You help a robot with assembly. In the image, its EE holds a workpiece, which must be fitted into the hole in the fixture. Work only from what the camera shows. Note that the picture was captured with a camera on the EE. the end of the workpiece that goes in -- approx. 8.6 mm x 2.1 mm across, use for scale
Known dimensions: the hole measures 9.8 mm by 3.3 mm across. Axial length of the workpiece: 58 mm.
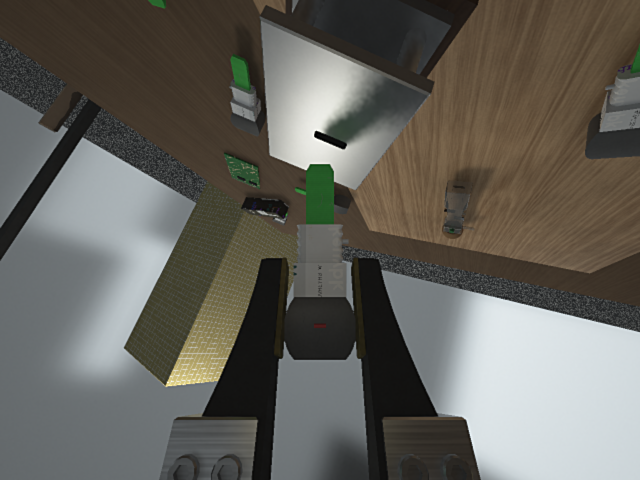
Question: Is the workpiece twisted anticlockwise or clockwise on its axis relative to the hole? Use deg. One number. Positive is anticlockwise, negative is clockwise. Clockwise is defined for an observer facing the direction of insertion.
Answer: 8
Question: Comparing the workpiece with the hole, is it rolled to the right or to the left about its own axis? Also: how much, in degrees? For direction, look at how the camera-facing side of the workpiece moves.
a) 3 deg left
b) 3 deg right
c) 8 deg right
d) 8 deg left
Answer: d
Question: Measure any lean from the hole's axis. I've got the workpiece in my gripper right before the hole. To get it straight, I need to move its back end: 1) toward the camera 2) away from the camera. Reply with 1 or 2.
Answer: 1
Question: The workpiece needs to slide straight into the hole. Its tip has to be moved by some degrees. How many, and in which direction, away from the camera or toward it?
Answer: 7 degrees, away from the camera.
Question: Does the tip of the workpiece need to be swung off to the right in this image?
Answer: Yes.
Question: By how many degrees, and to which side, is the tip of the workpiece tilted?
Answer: 21° to the left
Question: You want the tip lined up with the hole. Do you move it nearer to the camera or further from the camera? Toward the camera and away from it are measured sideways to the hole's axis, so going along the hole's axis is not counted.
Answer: nearer
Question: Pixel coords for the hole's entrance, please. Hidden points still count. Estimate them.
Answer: (330, 140)
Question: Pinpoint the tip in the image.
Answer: (320, 164)
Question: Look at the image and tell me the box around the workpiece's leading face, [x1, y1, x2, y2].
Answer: [309, 164, 330, 165]
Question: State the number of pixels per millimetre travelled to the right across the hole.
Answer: 3.4
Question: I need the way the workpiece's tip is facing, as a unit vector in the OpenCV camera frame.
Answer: [0.00, -1.00, 0.07]
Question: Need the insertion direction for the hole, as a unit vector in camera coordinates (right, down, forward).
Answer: [0.33, -0.91, 0.23]
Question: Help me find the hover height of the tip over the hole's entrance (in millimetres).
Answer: 6
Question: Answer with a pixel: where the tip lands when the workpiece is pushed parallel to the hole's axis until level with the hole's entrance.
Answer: (325, 150)
